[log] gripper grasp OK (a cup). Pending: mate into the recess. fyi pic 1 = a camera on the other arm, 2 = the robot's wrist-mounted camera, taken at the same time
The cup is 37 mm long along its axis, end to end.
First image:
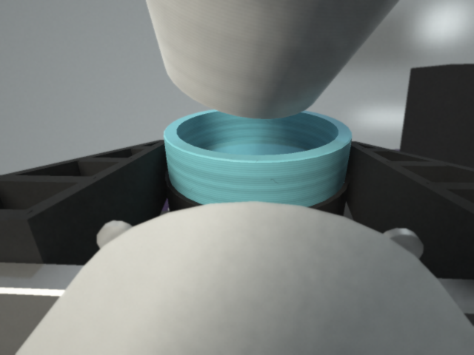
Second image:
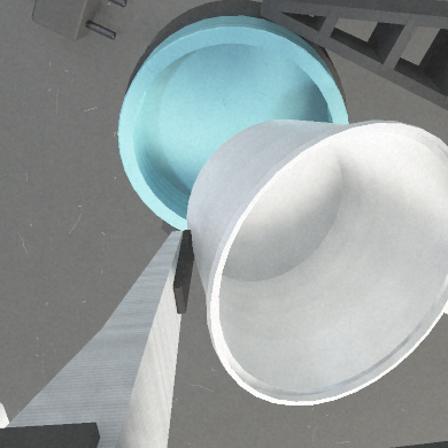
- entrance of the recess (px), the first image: (256, 126)
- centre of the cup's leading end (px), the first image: (244, 67)
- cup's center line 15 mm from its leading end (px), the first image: (256, 12)
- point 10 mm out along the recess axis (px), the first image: (256, 97)
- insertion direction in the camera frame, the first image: [0.01, 0.90, 0.44]
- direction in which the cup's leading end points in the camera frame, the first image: [-0.17, 0.62, 0.77]
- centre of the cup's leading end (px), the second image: (269, 204)
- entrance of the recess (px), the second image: (233, 143)
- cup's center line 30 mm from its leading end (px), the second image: (336, 259)
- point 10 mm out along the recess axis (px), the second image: (232, 157)
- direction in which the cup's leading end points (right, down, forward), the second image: [-0.44, -0.36, 0.82]
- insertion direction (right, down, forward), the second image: [0.01, -0.43, 0.90]
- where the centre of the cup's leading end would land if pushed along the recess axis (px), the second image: (267, 171)
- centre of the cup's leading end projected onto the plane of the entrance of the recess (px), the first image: (244, 136)
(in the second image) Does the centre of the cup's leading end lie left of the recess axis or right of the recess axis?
right
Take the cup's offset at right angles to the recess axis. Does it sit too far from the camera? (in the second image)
Yes.
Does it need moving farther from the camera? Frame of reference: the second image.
No.
